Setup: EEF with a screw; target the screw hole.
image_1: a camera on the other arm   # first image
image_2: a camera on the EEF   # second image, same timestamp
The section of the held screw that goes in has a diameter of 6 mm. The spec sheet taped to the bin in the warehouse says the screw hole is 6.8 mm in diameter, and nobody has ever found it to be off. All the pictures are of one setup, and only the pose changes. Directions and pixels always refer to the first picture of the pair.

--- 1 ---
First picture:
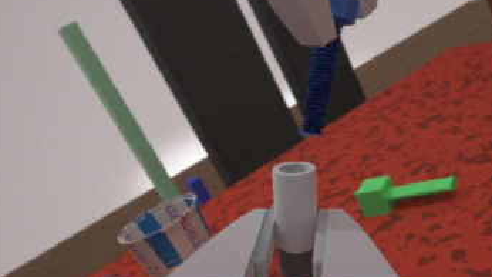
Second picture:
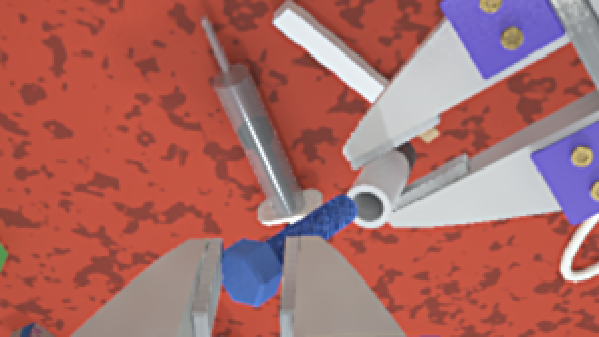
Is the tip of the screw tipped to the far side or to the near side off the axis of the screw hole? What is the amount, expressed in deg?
near side, 14 degrees
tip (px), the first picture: (311, 134)
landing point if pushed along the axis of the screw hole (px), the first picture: (312, 167)
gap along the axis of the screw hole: 7.6 mm

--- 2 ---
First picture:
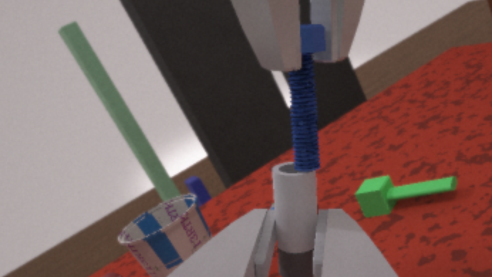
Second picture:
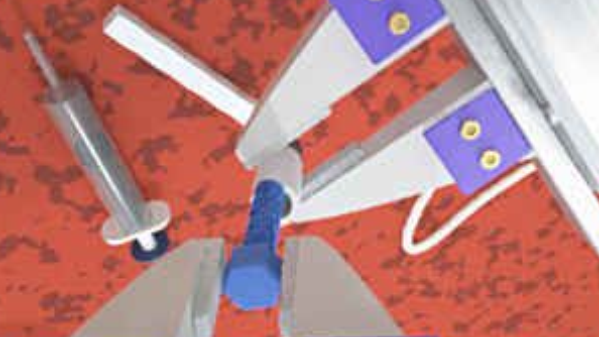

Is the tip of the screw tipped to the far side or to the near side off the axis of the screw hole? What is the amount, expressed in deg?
near side, 4 degrees
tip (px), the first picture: (307, 168)
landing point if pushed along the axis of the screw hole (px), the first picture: (307, 169)
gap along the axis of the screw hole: 0.3 mm

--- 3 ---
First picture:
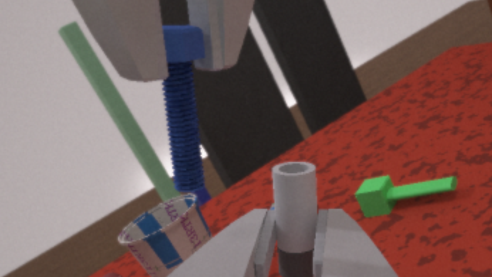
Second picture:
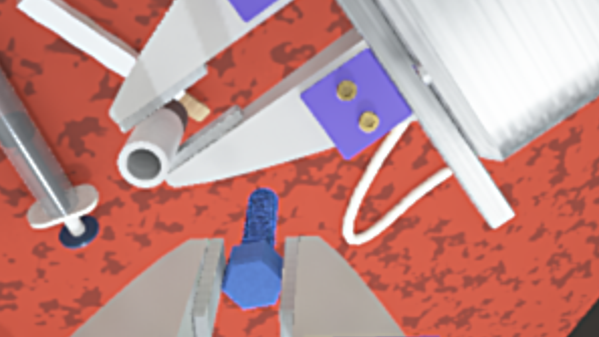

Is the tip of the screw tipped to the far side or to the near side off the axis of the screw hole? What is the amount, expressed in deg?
far side, 1 degree
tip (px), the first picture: (190, 187)
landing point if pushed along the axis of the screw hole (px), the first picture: (190, 193)
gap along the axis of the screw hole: 1.3 mm
